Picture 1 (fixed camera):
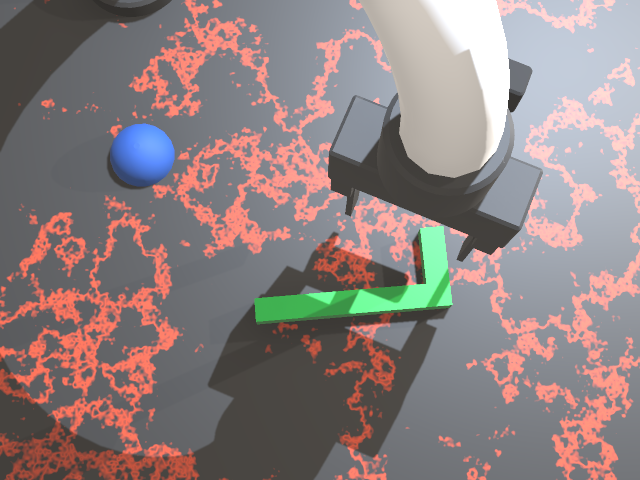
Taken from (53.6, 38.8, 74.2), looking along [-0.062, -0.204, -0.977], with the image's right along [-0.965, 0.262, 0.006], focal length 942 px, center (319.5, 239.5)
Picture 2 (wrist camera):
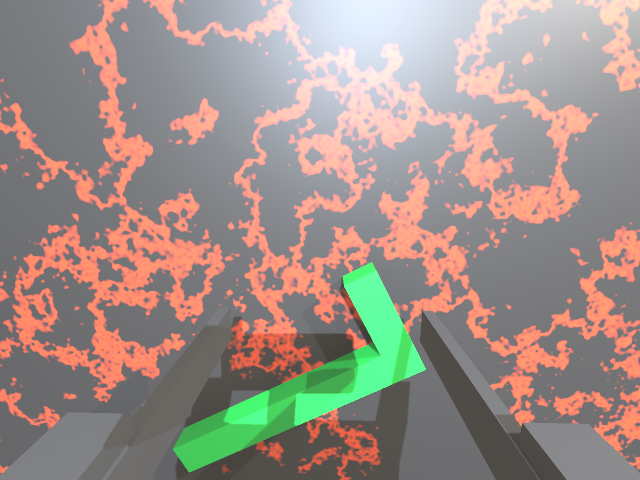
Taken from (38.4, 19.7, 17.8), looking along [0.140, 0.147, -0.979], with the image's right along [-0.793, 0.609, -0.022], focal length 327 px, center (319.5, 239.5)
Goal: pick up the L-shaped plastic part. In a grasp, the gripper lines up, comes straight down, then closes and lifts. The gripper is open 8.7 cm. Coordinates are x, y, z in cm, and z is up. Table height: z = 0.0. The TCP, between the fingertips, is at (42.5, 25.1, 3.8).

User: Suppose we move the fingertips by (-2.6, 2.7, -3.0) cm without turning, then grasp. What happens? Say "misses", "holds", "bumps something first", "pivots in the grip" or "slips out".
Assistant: holds

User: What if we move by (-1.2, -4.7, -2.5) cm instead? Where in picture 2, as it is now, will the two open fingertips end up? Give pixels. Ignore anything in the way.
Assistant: (202, 218) and (373, 220)
